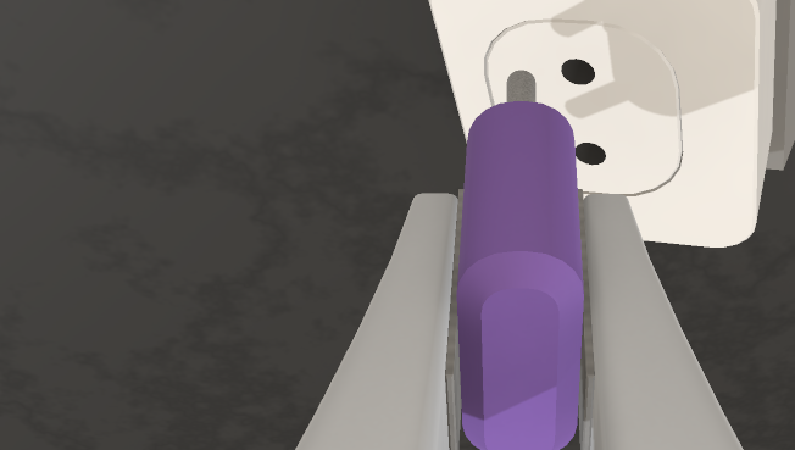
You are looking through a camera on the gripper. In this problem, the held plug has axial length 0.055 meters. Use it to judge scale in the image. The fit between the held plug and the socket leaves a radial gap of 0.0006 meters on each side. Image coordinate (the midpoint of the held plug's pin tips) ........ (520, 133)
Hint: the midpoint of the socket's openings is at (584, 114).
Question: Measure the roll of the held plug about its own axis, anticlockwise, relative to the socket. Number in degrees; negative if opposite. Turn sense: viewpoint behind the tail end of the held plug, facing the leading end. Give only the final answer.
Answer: -7
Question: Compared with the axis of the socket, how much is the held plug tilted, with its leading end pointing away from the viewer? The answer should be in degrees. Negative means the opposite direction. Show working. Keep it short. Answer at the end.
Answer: If it were straight, the held plug would be seen about 49° from end-on
It's seen about 33° from end-on
Its tail end leans 49 - 33 = 16° toward the viewer, so its leading end points away from the viewer
Final answer: 16
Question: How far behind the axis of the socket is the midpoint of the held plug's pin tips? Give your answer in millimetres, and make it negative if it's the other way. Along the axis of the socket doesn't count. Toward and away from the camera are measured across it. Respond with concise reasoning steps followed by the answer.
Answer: Leading end at (520, 133), socket at (584, 114)
Gap along the axis ≈ 11.9 mm
Pushed straight in, it lands at (539, 81)
Its miss has a component of 17.8 px toward the viewer
Scale that way ≈ 4.22 px/mm
Offset = 17.8 / 4.22 = 4.2 mm
Final answer: -4.2
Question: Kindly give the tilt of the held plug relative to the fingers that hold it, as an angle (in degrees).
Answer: 0 deg
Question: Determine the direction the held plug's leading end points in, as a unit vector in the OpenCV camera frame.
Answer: [0.01, -0.65, 0.76]
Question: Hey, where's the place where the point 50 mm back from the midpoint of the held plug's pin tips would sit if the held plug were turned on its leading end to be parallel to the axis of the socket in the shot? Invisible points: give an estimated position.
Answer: (428, 401)
